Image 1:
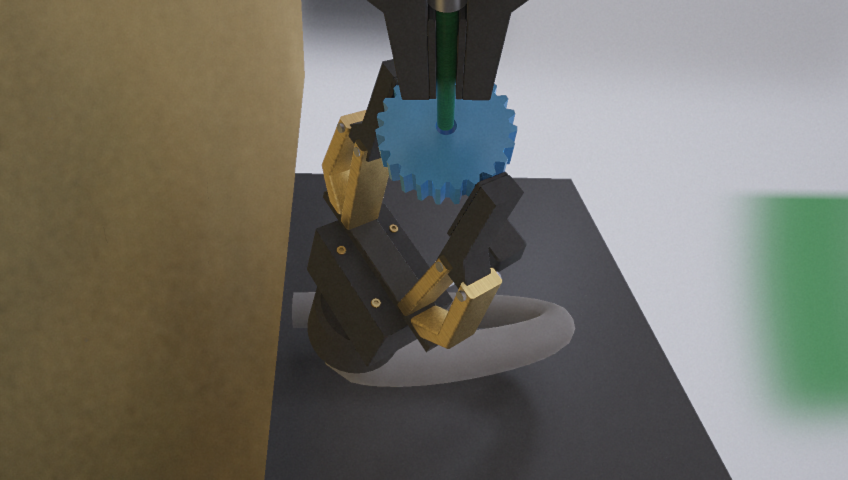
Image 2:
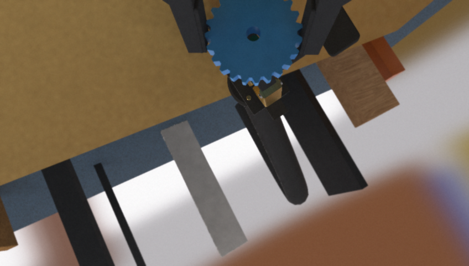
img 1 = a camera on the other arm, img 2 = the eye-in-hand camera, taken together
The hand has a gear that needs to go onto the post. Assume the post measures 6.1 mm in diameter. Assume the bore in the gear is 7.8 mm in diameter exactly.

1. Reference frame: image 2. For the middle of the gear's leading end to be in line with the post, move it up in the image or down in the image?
Up
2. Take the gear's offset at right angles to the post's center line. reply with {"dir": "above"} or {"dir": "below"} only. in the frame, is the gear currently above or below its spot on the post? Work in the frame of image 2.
{"dir": "below"}
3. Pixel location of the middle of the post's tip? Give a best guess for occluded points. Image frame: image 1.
(445, 123)
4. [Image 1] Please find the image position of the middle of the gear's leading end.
(446, 125)
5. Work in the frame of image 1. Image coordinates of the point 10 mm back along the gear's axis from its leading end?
(446, 140)
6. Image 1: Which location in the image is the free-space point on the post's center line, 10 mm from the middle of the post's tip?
(445, 138)
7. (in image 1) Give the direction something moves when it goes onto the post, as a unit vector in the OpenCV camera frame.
[-0.03, -0.33, -0.94]
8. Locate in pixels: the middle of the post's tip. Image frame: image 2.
(254, 40)
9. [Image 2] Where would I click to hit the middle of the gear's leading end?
(253, 40)
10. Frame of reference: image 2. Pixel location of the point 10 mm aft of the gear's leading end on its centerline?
(253, 35)
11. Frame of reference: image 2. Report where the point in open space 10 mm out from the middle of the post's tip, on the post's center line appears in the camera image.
(254, 35)
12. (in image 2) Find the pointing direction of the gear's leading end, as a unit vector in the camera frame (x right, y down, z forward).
[0.06, -0.07, 1.00]
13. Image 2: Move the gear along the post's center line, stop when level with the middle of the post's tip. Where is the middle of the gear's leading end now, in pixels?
(253, 41)
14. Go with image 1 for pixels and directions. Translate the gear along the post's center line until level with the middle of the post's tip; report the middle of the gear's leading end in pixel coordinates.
(446, 120)
